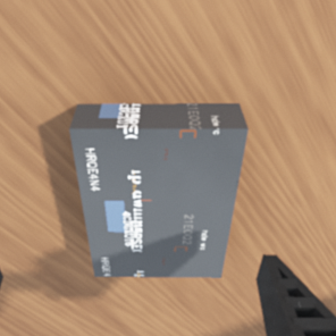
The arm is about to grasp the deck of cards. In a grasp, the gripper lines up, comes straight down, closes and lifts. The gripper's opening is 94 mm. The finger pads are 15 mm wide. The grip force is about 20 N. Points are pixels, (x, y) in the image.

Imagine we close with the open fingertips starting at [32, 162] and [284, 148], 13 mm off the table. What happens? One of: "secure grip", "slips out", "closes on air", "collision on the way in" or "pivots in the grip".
secure grip
